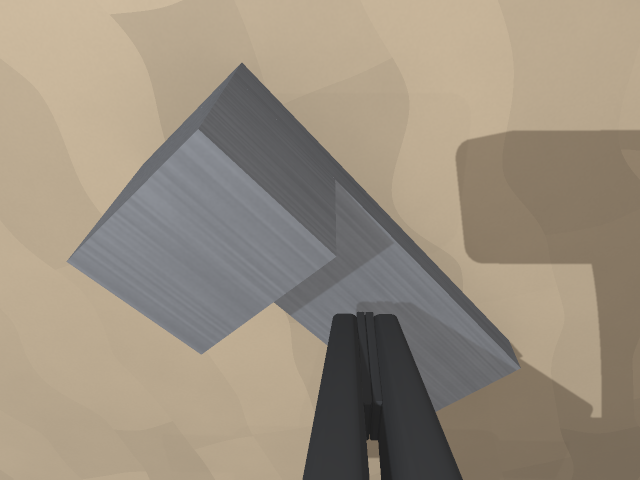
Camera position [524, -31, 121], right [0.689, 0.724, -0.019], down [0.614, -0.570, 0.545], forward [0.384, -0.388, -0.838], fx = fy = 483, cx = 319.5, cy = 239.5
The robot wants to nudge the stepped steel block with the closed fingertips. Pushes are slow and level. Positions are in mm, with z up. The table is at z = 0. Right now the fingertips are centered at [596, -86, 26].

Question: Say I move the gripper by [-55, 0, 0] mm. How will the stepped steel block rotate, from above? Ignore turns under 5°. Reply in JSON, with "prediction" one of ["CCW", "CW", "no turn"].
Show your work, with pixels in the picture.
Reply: The push goes from [363, 329] to [200, 195].
In the picture, it goes mostly left.
The center of mass is at [301, 253]. Projected to the push's height, it's at [298, 276].
The push's line passes through the center of mass.
Pushing left, through the center of mass, slides it with almost no turn.
Answer: {"prediction": "no turn"}
